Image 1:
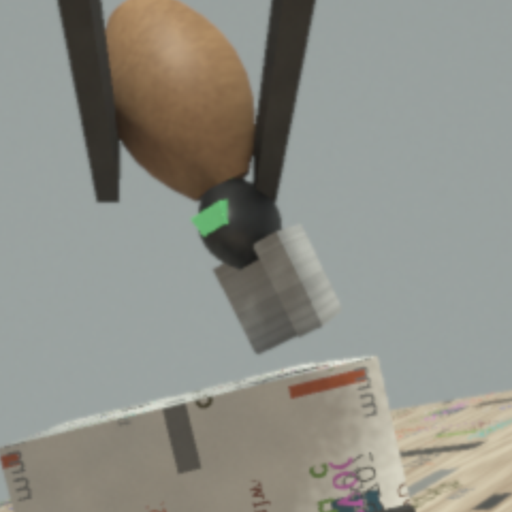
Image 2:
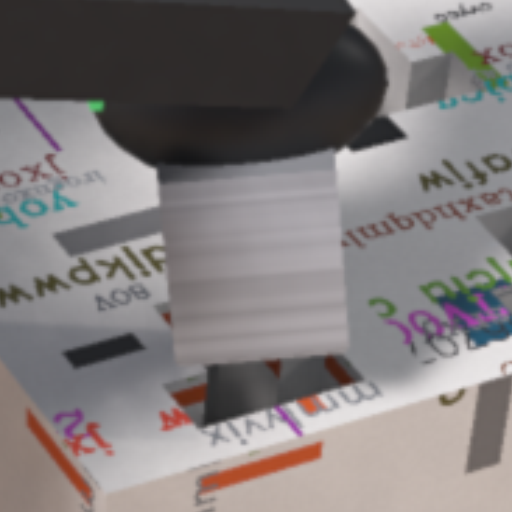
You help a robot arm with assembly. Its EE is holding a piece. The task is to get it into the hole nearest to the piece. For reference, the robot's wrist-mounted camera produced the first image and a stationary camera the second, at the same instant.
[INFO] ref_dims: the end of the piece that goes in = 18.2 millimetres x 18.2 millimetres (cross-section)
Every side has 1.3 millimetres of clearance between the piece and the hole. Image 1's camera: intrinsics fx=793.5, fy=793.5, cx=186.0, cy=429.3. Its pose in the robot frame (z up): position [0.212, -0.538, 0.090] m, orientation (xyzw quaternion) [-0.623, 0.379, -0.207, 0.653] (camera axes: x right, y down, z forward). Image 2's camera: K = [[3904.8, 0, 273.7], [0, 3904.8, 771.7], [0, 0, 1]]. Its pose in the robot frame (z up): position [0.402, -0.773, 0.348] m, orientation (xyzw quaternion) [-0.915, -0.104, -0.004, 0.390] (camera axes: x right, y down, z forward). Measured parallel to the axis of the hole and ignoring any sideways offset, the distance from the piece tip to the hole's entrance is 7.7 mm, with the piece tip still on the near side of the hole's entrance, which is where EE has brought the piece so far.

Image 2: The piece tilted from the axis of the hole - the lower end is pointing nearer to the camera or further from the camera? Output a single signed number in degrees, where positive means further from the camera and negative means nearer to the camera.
-10

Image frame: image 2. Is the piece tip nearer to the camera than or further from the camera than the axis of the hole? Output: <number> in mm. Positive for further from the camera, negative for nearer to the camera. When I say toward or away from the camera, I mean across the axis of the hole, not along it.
-4.8

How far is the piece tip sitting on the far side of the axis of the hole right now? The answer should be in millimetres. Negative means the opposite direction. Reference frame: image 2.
-4.8

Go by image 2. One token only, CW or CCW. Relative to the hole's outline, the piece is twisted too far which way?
CW

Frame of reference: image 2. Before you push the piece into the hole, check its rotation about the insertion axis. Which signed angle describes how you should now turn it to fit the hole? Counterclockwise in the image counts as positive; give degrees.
+28°

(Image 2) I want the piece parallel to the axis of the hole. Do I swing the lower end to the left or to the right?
left

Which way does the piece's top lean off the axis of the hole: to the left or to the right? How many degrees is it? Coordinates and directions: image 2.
10° left
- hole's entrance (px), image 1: [280, 376]
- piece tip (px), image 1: [296, 335]
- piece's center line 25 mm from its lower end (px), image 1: [244, 231]
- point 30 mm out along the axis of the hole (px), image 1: [249, 241]
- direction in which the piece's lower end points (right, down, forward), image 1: [0.46, 0.88, 0.11]
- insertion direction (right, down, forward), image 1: [0.24, 0.97, 0.06]
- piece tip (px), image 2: [259, 322]
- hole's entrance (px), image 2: [235, 349]
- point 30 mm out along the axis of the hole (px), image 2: [259, 119]
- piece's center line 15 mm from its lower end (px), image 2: [248, 193]
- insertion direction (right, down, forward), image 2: [-0.09, 0.71, 0.70]
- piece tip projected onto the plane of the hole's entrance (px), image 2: [253, 379]
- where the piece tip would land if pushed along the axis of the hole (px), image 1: [304, 370]

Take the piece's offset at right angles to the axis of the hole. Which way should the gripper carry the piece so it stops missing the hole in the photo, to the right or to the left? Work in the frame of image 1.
It should carry it to the left.

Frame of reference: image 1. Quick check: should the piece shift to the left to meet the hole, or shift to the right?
It should shift to the left.
